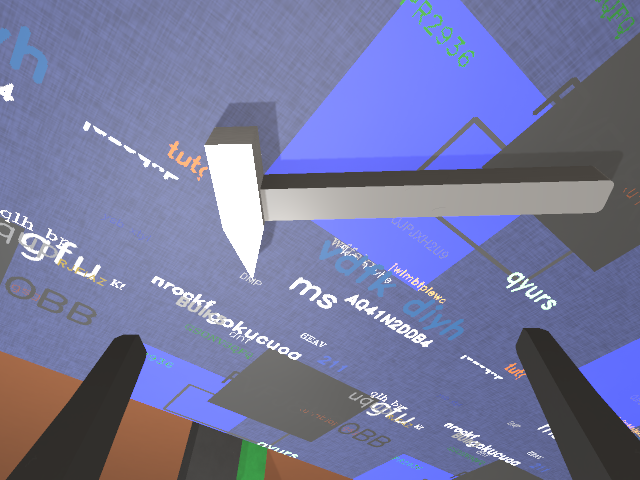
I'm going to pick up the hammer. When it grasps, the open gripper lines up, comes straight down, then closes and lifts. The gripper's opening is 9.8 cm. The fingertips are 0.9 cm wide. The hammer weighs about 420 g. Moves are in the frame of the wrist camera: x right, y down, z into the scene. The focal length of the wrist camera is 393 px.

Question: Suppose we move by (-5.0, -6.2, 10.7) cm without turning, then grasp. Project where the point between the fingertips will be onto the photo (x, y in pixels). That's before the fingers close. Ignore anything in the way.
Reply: (230, 172)

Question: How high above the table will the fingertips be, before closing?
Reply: 3.1 cm

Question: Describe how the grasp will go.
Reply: The fingers miss it, and close on air.

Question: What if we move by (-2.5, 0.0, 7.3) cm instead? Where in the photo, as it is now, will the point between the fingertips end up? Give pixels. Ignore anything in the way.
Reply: (269, 298)

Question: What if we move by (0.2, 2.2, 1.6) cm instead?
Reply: (335, 400)

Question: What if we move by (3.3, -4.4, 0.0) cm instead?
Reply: (454, 172)

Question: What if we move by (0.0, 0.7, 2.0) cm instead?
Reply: (327, 347)

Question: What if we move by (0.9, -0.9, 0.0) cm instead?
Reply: (362, 305)

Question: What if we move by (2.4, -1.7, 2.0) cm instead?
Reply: (405, 267)

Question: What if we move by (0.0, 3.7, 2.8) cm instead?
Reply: (327, 430)

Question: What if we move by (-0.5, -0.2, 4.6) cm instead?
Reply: (313, 305)
